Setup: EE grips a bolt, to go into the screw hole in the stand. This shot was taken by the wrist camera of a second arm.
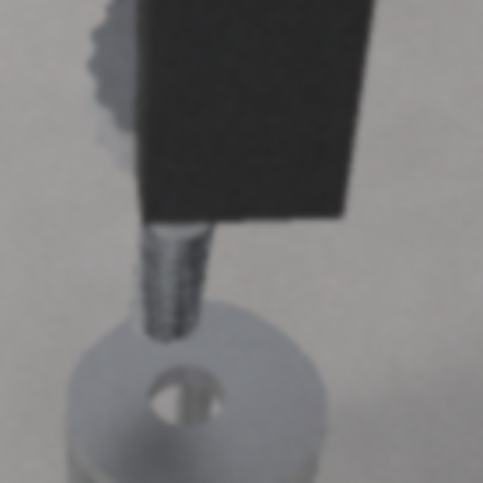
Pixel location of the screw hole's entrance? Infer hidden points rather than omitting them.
[186, 395]
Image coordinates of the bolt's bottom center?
[164, 315]
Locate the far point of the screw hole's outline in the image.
[188, 365]
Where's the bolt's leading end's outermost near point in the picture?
[162, 346]
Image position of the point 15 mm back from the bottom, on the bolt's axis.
[172, 260]
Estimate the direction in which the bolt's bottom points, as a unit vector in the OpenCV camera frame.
[-0.02, 0.32, 0.95]
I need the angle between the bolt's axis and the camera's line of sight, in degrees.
23.7
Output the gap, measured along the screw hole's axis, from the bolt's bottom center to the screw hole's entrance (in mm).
11
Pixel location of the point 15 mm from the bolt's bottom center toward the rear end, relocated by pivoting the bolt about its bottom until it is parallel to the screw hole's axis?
[170, 229]
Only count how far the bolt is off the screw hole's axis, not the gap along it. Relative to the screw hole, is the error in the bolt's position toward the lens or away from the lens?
Away from the lens
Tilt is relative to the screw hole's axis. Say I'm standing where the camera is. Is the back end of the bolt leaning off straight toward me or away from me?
Toward
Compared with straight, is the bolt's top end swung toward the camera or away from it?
The top end is swung toward the camera.
